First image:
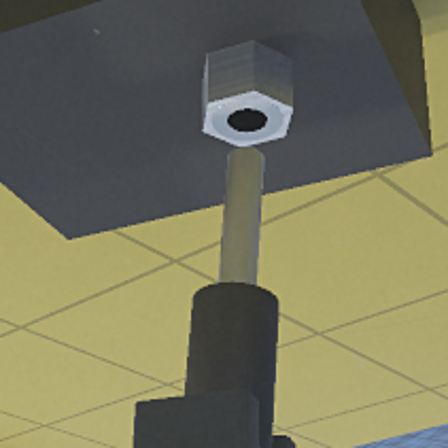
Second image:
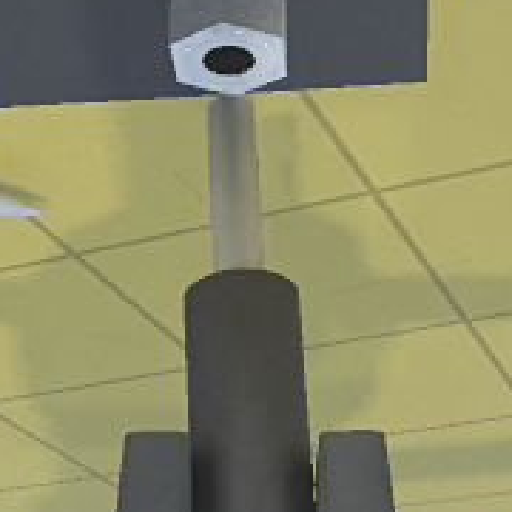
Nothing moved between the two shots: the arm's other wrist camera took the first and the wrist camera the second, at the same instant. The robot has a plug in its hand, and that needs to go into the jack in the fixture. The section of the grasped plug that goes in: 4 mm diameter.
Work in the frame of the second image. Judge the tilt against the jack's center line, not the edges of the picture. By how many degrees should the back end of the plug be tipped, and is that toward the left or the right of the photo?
3°, toward the left.

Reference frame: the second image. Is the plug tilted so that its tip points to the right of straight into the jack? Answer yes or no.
no

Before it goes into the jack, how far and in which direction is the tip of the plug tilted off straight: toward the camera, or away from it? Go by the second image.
4° away from the camera

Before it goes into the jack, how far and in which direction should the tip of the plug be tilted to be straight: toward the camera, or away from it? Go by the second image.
4° toward the camera

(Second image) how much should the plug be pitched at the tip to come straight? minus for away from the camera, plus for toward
+4°
